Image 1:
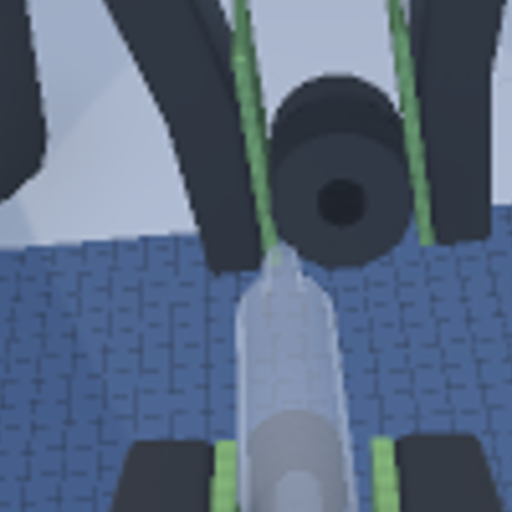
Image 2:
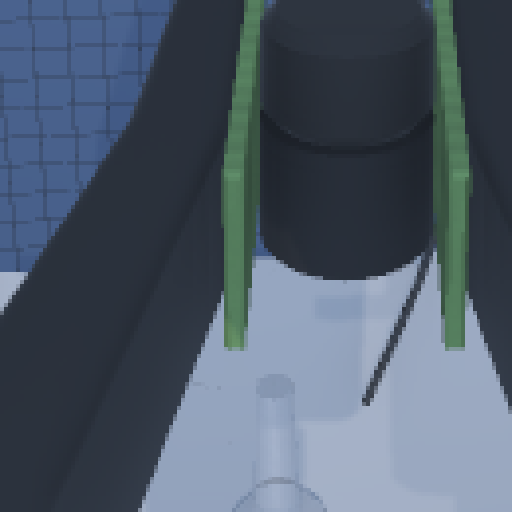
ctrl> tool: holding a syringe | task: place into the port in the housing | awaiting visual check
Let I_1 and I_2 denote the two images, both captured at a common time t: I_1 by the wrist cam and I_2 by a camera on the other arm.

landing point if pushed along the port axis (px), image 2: (275, 236)
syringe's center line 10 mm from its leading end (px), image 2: (276, 477)
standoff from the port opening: 16 mm
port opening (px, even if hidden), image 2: (346, 231)
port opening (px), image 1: (341, 202)
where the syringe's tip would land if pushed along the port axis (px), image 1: (281, 203)
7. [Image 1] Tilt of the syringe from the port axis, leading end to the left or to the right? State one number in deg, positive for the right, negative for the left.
-2
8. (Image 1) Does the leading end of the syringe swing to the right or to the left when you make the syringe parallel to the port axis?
right
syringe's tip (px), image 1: (281, 258)
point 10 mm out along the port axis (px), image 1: (344, 236)
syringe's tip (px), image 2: (274, 386)
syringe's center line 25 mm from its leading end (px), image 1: (288, 364)
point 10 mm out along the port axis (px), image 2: (345, 323)
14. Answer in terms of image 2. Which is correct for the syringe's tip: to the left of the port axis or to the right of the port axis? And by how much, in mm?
left, 7 mm
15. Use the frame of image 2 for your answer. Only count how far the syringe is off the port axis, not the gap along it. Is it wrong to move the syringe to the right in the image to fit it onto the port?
No
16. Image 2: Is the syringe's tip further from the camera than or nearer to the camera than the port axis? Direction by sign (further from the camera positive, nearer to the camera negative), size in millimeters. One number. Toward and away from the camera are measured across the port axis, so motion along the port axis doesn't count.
-1
